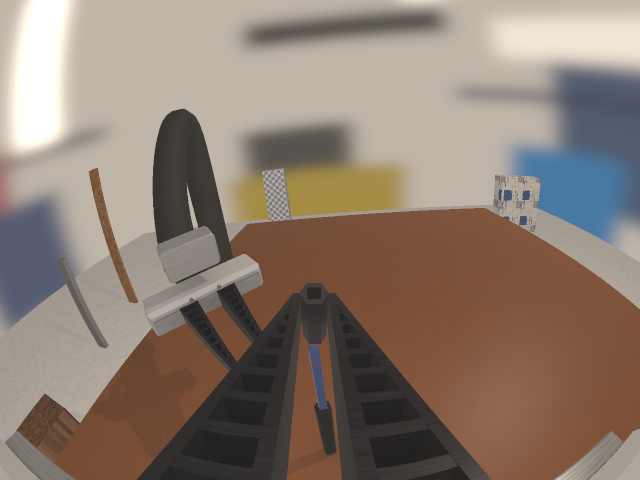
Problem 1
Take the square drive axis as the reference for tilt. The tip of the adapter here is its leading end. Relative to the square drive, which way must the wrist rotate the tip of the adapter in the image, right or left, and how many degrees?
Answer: Right, 3 degrees
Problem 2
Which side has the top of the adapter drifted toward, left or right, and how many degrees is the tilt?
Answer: Right, 3°
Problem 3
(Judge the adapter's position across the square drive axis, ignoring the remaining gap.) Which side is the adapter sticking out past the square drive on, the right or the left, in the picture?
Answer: right
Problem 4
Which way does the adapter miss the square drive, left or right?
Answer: right
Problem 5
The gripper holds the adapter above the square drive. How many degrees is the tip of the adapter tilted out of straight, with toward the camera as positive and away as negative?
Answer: -22°
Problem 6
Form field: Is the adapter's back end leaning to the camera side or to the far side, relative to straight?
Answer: The back end leans 22° to the camera side.
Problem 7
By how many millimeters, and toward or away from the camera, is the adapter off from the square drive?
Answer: 2.3 mm toward the camera.
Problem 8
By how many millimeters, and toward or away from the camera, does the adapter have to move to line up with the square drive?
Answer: 2.3 mm away from the camera.
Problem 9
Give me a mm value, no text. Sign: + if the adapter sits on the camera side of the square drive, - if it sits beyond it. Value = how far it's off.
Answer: 2.3
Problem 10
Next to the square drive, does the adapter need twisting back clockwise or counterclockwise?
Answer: counterclockwise
